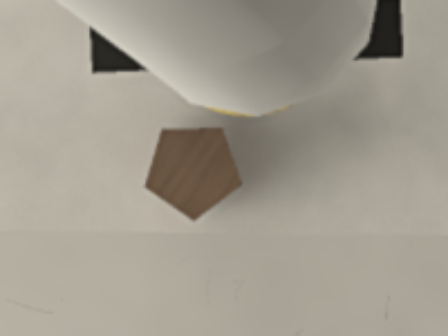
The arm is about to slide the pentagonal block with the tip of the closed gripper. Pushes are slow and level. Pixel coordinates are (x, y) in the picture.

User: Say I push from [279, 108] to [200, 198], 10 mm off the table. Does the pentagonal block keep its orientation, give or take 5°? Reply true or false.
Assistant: false
